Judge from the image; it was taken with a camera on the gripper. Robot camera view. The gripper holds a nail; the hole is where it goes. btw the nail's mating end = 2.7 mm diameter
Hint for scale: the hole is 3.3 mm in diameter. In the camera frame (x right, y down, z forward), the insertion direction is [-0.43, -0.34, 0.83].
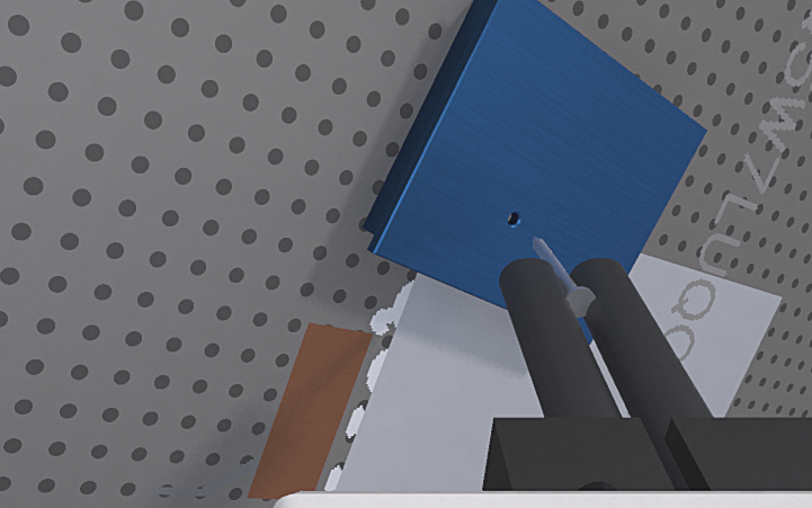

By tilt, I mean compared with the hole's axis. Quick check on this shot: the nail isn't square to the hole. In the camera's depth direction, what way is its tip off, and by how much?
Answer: Away from the camera, 23°
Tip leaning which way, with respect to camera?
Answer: Away from the camera.
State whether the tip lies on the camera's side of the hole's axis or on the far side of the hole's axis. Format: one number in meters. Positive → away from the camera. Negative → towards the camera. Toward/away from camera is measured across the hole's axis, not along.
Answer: -0.0021
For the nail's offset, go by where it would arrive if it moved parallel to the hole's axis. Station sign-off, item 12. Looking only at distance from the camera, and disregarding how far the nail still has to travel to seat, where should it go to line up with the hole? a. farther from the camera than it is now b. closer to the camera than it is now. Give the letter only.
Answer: a
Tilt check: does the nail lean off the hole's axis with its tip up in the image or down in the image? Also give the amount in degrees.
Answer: Up, 12°
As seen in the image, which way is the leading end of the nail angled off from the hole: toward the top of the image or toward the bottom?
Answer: top
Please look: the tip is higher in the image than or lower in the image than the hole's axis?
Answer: Lower
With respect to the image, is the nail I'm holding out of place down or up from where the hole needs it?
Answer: down
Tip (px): (534, 238)
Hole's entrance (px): (514, 219)
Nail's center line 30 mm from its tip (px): (571, 291)
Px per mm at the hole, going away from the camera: 3.0
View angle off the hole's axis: 43°
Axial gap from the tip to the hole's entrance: 0.0107 m
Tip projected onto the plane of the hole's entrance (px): (504, 224)
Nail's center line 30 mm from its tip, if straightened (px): (633, 283)
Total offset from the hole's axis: 0.0029 m
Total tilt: 26°
